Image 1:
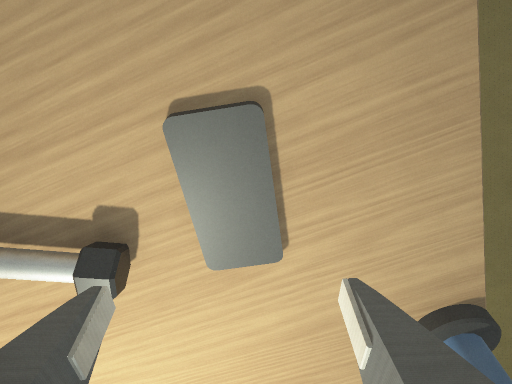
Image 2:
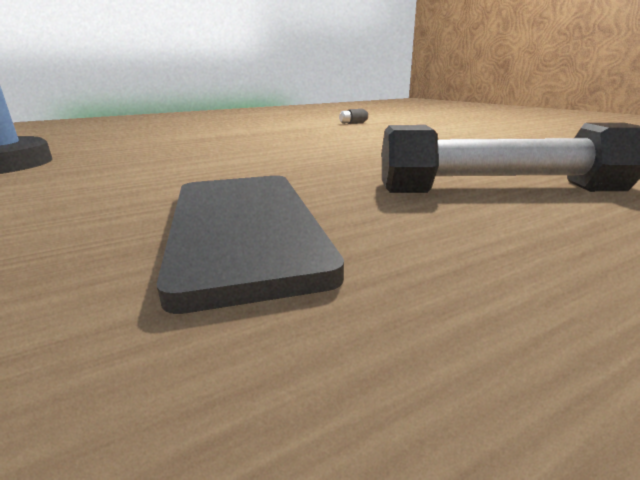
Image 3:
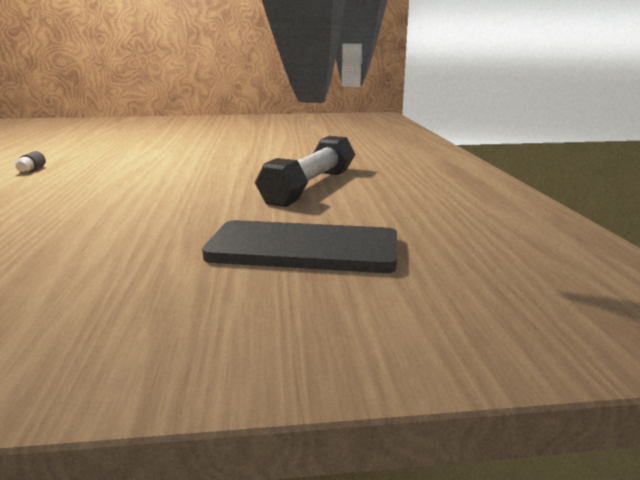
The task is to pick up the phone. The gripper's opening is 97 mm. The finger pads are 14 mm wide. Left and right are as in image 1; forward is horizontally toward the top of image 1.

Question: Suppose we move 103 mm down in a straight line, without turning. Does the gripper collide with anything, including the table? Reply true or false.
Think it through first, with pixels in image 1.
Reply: Path of the gripper's tip: (227, 292) to (233, 177)
Height above the table: 118 mm to 15 mm
Nothing is in the way.
Answer: false
